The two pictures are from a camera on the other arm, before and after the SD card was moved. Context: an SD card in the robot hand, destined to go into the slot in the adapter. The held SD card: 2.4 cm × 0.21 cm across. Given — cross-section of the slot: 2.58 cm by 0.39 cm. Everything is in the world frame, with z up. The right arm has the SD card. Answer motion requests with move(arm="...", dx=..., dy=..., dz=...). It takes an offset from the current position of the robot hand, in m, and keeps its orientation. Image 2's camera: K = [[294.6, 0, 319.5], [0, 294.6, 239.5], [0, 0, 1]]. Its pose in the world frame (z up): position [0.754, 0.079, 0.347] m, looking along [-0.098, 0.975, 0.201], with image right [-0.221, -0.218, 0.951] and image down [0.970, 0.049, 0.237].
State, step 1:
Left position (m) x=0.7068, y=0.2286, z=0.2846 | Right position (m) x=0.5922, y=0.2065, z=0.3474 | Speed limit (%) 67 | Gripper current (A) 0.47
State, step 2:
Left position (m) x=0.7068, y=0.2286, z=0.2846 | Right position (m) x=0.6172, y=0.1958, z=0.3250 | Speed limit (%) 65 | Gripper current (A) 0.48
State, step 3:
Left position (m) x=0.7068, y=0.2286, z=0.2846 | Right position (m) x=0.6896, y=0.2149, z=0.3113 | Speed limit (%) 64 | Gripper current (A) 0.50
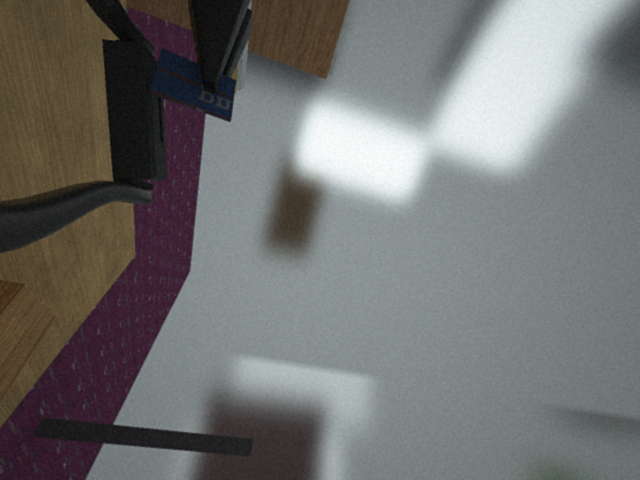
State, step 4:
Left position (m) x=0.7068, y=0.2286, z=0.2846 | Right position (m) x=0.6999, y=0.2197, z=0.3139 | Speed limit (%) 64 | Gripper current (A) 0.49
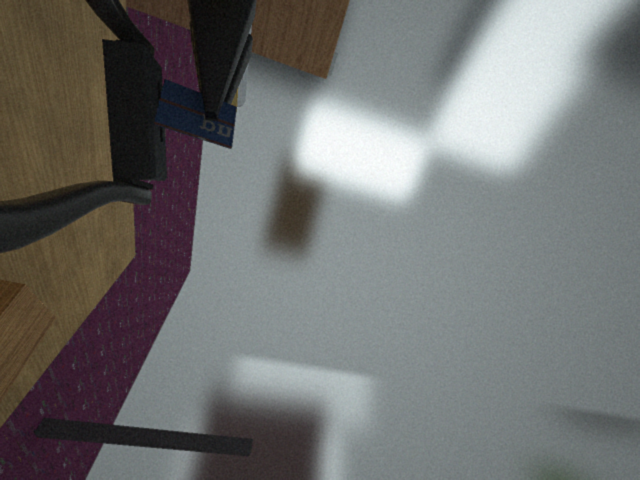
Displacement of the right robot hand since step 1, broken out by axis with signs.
x=0.1077, y=0.0132, z=-0.0335

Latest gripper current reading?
0.49 A
